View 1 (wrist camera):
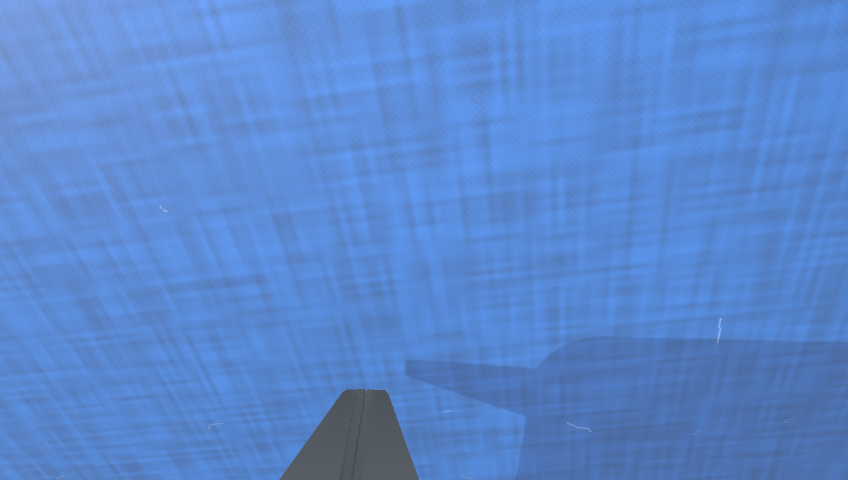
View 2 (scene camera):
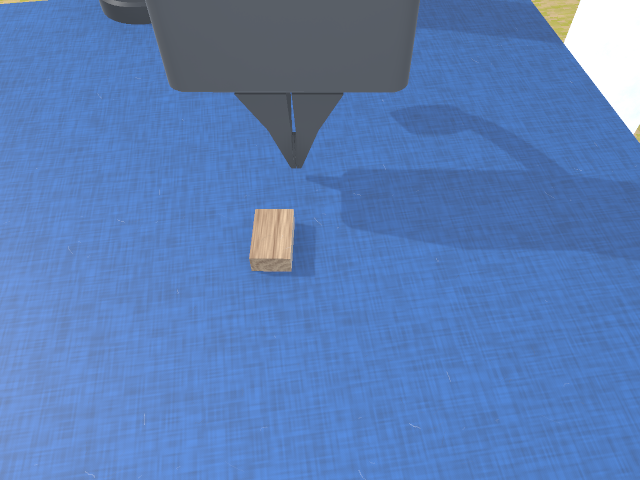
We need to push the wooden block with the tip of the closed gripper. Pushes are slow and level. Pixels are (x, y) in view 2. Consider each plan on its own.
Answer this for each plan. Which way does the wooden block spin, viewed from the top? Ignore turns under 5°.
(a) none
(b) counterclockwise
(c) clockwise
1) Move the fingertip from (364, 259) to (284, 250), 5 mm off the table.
c
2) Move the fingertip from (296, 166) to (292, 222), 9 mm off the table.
c
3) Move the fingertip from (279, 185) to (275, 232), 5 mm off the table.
a
